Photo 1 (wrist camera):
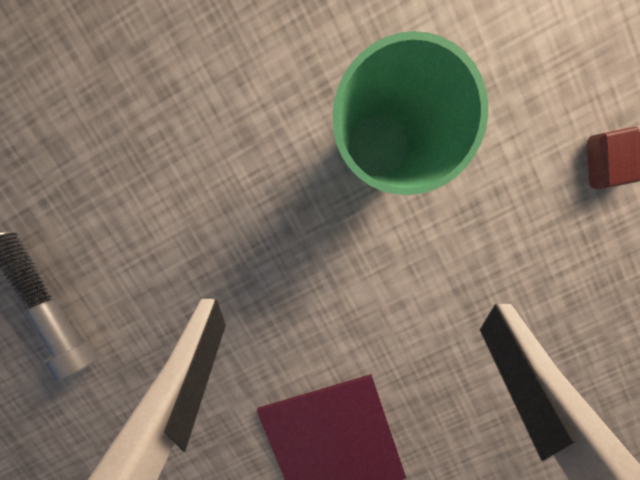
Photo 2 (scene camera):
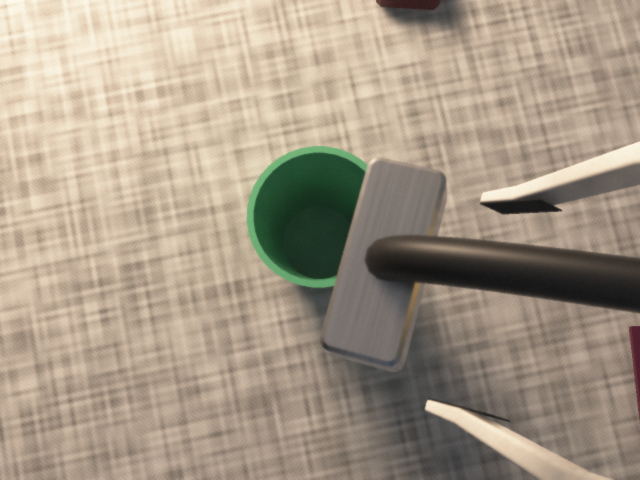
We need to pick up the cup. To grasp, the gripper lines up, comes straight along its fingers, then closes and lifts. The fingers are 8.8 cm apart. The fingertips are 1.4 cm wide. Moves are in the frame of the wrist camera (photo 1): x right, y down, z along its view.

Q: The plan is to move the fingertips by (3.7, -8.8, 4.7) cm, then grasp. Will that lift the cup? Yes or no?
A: Yes

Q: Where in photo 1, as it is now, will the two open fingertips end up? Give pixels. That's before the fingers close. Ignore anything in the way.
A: (328, 112) and (507, 113)

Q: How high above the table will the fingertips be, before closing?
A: 8.0 cm

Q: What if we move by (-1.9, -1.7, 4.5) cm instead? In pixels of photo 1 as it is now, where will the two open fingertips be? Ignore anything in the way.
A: (214, 254) and (393, 257)

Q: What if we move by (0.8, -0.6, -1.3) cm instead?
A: (235, 302) and (543, 307)

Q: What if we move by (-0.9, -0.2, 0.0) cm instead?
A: (193, 306) and (457, 311)

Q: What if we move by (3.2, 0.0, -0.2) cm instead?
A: (317, 314) and (590, 319)
